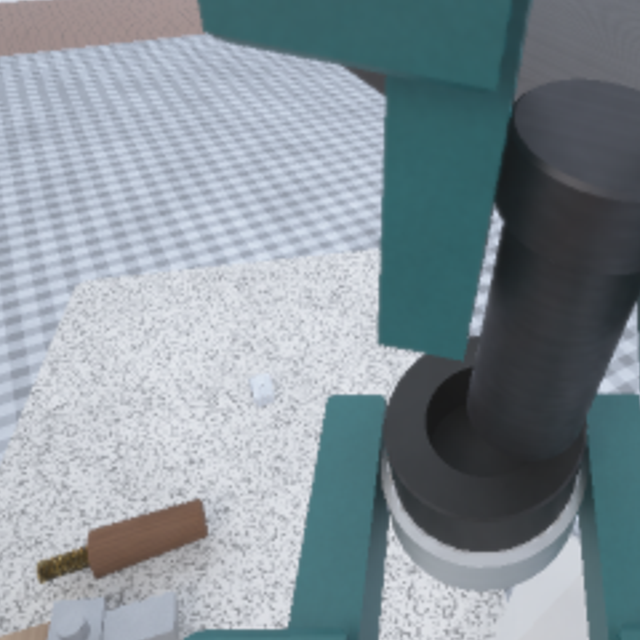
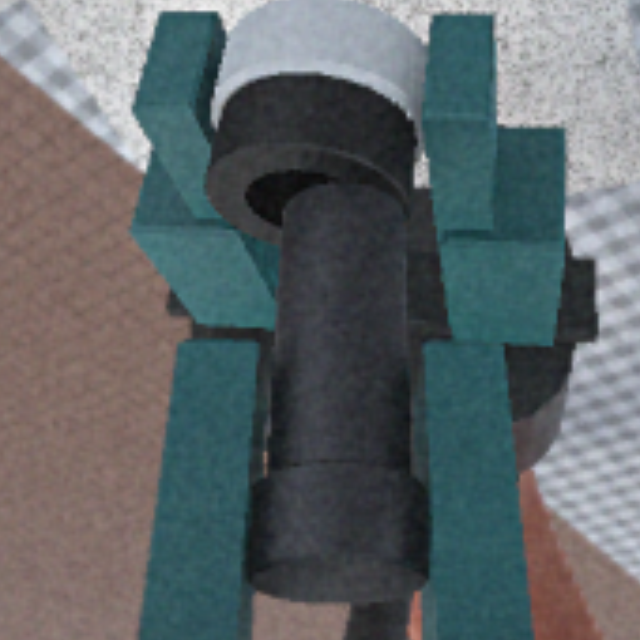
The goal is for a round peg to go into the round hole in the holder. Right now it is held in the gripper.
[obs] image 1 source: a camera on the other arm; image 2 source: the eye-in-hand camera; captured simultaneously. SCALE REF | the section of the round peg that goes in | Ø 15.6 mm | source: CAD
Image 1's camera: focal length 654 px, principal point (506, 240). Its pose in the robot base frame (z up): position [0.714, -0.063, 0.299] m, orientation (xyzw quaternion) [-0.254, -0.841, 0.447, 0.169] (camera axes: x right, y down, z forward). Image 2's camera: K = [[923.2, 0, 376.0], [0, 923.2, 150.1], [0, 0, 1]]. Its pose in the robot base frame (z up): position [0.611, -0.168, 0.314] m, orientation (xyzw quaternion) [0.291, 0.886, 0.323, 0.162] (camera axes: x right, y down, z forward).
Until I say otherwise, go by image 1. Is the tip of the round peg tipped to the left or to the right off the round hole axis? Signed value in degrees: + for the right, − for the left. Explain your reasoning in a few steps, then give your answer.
Tip at (525, 406)
30 mm back along its center line: (576, 242)
If it were straight, that would be at (543, 254)
The difference has a component of 33.2 px to the right
At about 10.0 px/mm, that's 33.2 / 10.0 = 3.3 mm
Its back end leans asin(3.3 / 30) = 6° that way, so its tip points to the left
Answer: -6

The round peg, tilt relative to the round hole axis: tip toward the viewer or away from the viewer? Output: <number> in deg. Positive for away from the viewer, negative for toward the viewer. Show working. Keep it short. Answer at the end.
If it were straight, the round peg would be seen about 29° from end-on
It's seen about 34° from end-on
Its back end leans 34 - 29 = 5° away from the viewer, so its tip points toward the viewer
Answer: -5

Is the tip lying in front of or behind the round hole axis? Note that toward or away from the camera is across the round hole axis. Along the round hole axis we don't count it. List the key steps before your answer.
Image 1: tip at (525, 406), round hole at (486, 417)
Image 2: tip at (343, 218), round hole at (307, 204)
Let g be the gap along the axis, d the offset away from image 1's camera, and s the offset to the right in image 1
s ≈ 5.1 mm
In image 1 it looks 1.6 mm out along the axis: 0.47 g + 0.88 d - 0.05 s = 1.6
In image 2 it looks 1.1 mm out along the axis: 0.87 g - 0.49 d - 0.08 s = 1.1
Solving: g = 2.2 mm, d = 0.9 mm
Answer: behind

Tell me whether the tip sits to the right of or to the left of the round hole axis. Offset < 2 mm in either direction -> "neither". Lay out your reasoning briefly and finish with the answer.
Tip at (525, 406), round hole at (486, 417)
Gap along the axis ≈ 2.2 mm
Pushed straight in, it lands at (524, 414)
Its miss has a component of 37.8 px to the right
Scale that way ≈ 7.45 px/mm
Offset = 37.8 / 7.45 = 5.1 mm
Answer: right
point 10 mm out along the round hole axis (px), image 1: (487, 378)
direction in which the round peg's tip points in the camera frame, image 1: [-0.15, 0.72, 0.67]
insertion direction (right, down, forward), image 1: [-0.04, 0.68, 0.73]
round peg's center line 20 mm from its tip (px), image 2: (341, 363)
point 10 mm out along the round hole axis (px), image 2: (295, 273)
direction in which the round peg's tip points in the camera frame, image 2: [-0.01, -0.78, 0.62]
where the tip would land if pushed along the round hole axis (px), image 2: (345, 203)

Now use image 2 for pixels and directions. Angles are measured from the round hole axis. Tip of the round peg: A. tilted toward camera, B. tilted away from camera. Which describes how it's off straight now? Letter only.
B

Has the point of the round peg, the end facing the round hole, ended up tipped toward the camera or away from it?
Away from it

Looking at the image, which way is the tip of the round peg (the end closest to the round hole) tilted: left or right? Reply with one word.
left

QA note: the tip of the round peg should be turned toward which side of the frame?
Right

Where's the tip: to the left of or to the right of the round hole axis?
right
